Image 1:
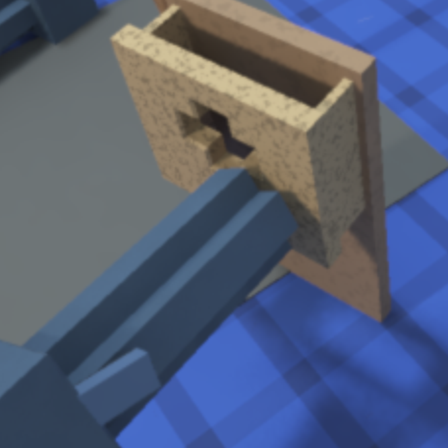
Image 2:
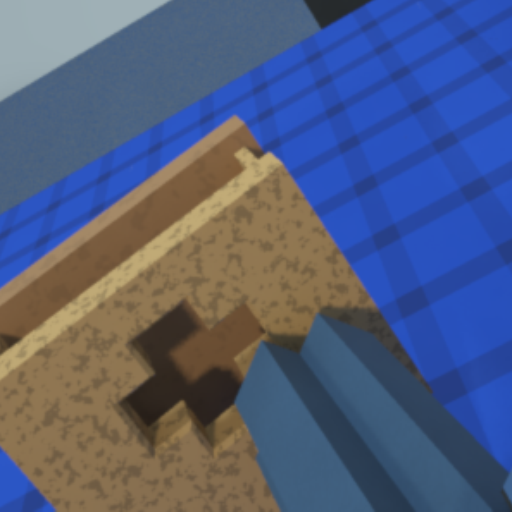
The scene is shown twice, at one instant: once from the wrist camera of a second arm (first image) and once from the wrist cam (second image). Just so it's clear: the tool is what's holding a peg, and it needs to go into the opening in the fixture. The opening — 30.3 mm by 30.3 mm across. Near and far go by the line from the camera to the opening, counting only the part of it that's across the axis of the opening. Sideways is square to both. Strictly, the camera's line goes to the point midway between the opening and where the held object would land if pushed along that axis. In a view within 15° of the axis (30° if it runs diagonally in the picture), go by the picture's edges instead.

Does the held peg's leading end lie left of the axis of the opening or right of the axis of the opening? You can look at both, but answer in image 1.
Right
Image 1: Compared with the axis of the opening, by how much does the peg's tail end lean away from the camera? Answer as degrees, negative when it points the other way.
-6
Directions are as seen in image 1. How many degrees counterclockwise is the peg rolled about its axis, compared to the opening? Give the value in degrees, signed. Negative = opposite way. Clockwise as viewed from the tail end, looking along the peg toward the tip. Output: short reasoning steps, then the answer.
Across its tip, its midline runs from (232, 168) to (278, 247)
Matched to the opening, that would run from (251, 173) to (259, 241)
So it's rolled about 31° counterclockwise
Answer: 31
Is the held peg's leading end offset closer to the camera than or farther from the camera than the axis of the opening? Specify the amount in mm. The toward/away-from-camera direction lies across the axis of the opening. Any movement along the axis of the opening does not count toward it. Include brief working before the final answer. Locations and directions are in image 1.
Image 1: tip at (255, 208), opening at (217, 143)
Image 2: tip at (314, 394), opening at (201, 378)
Let g be the gap along the axis, d the offset away from image 1's camera, and s the offset to the right in image 1
s ≈ 21.7 mm
In image 1 it looks 5.9 mm out along the axis: 0.91 g + 0.42 d - 0.02 s = 5.9
In image 2 it looks 13.0 mm out along the axis: 0.58 g + 0.75 d + 0.33 s = 13.0
Solving: g = 5.2 mm, d = 3.7 mm
Answer: Farther, 3.7 mm
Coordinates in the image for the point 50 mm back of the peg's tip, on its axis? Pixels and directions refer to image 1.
(137, 325)
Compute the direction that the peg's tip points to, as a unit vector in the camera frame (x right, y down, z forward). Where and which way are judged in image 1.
[0.56, -0.56, 0.61]
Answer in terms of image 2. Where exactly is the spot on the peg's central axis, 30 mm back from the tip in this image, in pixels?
(379, 487)
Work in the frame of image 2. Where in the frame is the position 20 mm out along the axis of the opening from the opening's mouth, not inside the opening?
(232, 444)
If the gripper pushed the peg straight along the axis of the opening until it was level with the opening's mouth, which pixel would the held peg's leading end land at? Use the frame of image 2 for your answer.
(304, 380)
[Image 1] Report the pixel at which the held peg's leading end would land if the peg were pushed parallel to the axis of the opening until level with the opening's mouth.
(266, 197)
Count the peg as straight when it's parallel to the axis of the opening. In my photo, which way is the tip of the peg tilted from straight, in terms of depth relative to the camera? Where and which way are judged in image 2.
Away from the camera
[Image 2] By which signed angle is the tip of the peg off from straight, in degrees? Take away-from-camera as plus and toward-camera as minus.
+7°
